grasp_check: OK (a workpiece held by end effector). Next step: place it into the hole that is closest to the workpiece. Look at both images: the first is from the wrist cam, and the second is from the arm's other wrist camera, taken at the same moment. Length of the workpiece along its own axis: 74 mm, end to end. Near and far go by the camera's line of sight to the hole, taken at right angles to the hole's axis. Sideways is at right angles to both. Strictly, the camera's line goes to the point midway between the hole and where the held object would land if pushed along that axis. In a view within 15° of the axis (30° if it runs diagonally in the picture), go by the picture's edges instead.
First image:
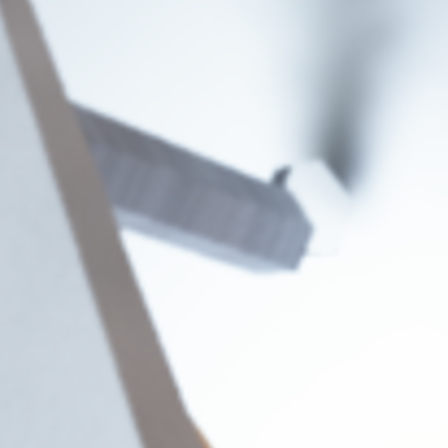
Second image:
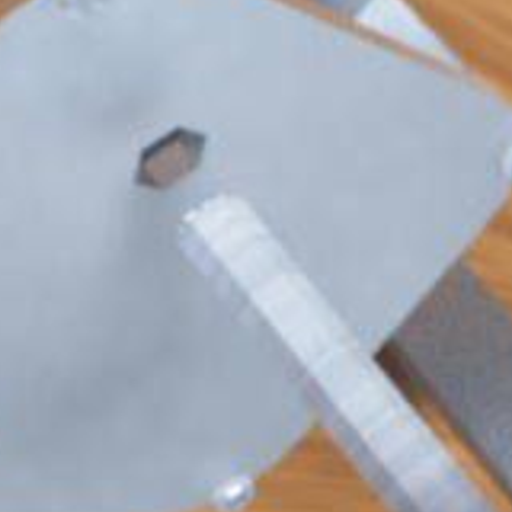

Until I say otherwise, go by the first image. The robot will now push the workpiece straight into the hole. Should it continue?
No. Swing the workpiece's back end 15° toward the bottom of the picture, pivoting on its tip. Shift the workpiece 1.4 mm toward the top of the picture and 0.7 mm further from the camera. Then guide it straight in.
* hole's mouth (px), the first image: (306, 209)
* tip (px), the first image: (276, 234)
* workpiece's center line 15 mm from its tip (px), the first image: (189, 201)
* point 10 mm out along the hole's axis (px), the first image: (262, 219)
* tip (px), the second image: (205, 215)
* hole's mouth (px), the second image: (170, 159)
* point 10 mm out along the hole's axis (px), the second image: (218, 221)
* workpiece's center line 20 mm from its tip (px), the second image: (325, 364)
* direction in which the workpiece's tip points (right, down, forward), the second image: [-0.63, -0.74, 0.23]
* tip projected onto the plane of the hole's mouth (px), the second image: (160, 156)
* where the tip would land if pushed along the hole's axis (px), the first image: (317, 224)
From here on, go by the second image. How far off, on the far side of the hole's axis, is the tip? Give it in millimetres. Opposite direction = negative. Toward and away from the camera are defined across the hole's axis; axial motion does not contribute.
-1.5
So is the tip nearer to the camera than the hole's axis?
yes
